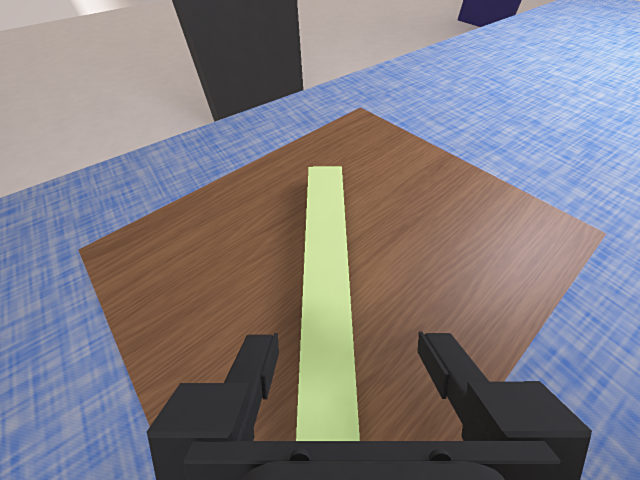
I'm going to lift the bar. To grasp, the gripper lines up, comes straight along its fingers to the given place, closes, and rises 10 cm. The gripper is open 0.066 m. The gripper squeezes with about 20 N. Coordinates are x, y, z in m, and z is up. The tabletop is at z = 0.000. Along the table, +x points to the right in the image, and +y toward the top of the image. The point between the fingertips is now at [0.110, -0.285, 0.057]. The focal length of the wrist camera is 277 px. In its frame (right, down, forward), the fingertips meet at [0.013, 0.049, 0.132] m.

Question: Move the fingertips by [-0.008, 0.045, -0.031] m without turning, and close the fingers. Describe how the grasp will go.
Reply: The fingers miss it, and close on air.

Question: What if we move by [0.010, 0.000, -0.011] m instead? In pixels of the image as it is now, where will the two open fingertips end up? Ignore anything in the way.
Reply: [301, 349] and [431, 348]

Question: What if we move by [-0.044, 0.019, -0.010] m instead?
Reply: [203, 314] and [323, 312]

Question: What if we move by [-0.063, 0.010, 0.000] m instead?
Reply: [155, 324] and [286, 322]

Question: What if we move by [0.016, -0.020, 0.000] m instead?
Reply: [310, 391] and [465, 390]

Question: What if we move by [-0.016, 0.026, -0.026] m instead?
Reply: [262, 311] and [371, 310]

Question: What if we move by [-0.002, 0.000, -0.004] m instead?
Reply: [275, 345] and [411, 344]

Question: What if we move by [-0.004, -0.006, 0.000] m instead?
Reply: [269, 355] and [411, 354]
